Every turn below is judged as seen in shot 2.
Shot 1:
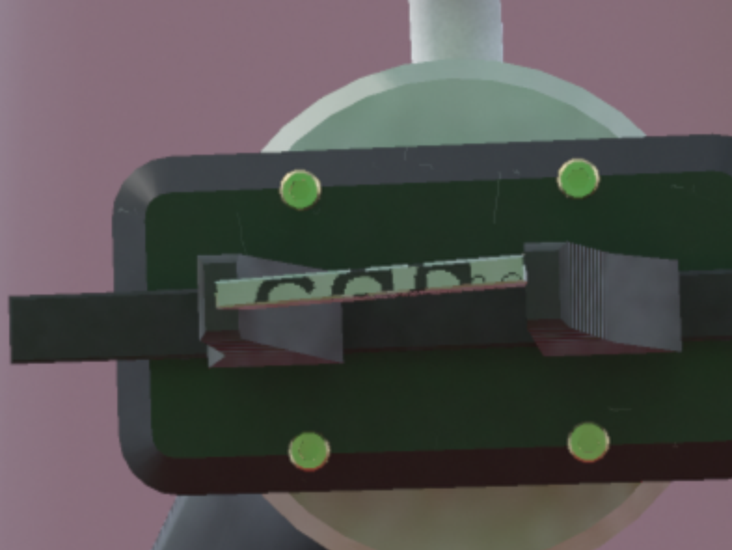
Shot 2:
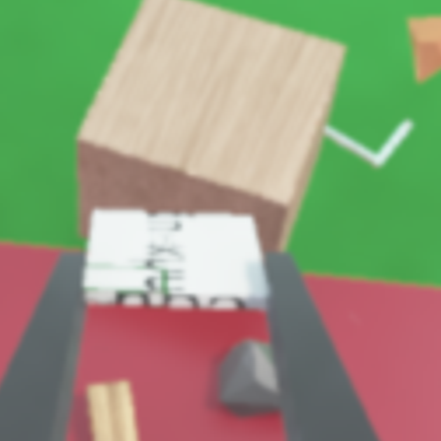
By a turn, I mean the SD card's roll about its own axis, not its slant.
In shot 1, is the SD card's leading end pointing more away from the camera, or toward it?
Toward
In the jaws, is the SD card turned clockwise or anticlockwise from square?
Clockwise
